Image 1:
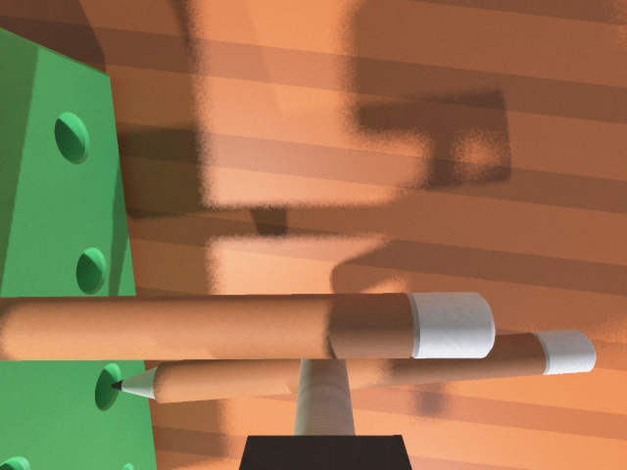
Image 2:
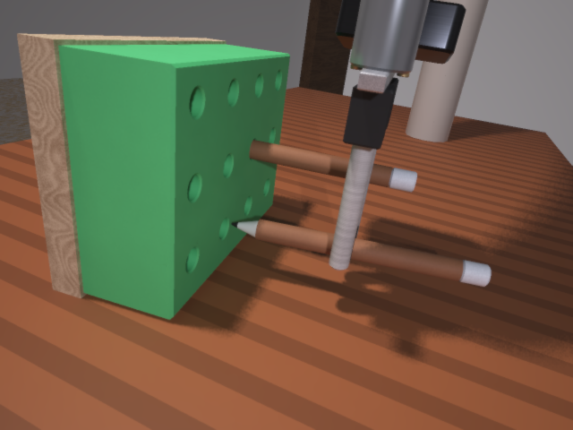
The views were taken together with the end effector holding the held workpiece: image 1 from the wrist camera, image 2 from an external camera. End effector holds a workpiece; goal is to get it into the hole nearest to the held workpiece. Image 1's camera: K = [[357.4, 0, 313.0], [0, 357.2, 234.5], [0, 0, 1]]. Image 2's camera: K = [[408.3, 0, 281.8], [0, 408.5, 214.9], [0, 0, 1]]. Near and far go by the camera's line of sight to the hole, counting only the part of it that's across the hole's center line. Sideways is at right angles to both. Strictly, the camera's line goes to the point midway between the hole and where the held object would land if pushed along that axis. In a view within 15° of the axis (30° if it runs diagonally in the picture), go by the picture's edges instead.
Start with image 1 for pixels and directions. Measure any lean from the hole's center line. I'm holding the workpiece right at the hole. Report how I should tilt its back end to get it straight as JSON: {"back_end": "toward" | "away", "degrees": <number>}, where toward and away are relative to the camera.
{"back_end": "away", "degrees": 3}

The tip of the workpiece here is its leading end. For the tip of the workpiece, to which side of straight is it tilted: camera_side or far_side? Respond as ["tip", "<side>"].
["tip", "far_side"]

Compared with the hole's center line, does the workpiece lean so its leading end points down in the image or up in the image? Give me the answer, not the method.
down

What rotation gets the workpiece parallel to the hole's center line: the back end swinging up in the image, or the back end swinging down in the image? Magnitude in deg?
4° down

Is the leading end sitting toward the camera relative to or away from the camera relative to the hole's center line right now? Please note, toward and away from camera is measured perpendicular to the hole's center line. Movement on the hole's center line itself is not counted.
toward

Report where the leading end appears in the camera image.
(112, 385)

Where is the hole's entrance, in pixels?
(108, 386)

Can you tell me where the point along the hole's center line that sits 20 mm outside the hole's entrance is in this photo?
(172, 386)

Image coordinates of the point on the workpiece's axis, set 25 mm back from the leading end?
(194, 379)

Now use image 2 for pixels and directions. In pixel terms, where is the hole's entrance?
(224, 228)

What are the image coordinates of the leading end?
(231, 223)

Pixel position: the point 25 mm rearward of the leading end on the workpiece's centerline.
(274, 232)

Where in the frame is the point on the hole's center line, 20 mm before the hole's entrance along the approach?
(258, 237)

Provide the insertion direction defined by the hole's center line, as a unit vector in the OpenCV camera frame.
[-0.95, -0.23, 0.21]

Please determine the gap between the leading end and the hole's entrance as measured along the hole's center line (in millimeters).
3.2

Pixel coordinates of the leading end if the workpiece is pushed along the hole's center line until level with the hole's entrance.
(226, 222)

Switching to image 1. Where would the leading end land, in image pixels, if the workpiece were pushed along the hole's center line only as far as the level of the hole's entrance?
(101, 386)

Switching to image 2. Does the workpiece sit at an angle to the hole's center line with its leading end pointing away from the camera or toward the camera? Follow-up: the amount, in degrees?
4° toward

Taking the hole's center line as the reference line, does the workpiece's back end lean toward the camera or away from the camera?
away
